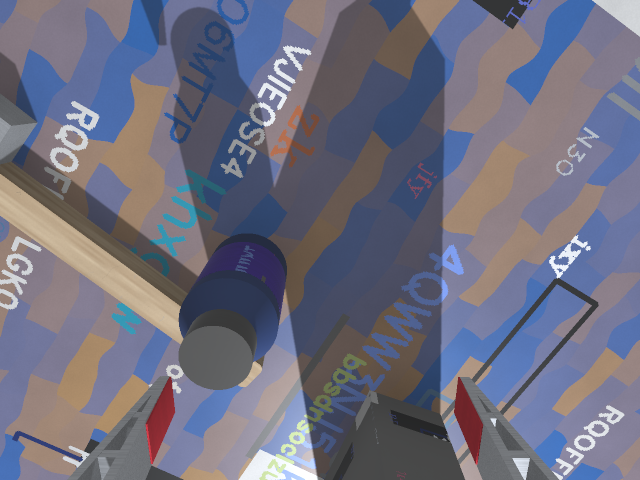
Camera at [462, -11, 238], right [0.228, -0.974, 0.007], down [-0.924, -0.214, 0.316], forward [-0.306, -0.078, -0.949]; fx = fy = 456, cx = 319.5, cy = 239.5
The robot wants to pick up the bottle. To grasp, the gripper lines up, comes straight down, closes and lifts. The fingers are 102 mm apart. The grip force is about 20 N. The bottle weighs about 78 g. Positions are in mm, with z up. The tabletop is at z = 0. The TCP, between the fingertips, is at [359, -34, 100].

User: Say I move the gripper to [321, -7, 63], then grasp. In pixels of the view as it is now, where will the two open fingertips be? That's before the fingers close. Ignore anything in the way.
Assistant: [126, 400] and [349, 400]

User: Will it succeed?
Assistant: No

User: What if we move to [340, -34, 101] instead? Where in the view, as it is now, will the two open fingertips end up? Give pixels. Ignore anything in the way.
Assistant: [165, 438] and [440, 439]

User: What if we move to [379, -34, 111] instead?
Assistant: [170, 368] and [485, 369]
